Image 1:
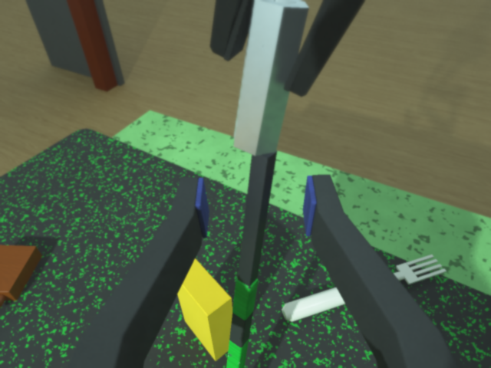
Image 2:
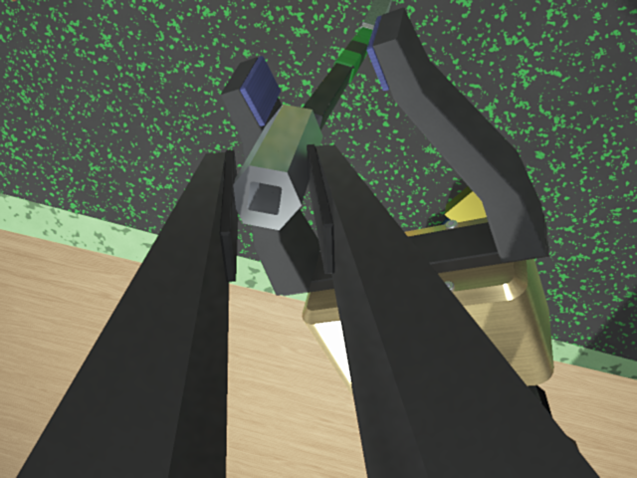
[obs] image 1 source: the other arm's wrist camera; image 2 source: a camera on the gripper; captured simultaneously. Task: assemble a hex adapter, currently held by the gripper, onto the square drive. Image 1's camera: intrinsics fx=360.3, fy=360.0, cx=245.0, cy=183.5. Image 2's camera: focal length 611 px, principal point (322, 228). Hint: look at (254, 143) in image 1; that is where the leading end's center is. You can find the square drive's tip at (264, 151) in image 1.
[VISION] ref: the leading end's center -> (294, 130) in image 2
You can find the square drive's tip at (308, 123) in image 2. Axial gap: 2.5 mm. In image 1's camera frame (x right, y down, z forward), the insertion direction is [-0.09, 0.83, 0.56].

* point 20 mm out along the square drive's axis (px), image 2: (292, 148)
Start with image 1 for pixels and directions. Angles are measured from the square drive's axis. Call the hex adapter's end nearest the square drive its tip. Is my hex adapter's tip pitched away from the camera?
Yes.
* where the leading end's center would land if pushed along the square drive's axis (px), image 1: (253, 150)
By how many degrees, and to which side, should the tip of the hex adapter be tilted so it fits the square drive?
3° to the right
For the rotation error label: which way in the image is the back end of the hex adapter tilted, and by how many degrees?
Right, 3°
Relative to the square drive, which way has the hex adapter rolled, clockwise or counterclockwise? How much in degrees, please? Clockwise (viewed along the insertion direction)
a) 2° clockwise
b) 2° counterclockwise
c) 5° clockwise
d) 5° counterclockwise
d
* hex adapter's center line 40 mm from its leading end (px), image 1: (279, 10)
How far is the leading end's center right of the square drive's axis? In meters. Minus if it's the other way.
-0.004
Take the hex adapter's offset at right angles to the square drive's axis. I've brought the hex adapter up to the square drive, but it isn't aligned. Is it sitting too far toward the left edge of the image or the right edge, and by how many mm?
The left edge, 4 mm
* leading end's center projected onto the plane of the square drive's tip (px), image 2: (296, 128)
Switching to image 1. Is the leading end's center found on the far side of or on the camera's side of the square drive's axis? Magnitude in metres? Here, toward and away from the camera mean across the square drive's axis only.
0.000 m
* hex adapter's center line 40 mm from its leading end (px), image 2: (266, 193)
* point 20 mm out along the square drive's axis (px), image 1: (272, 92)
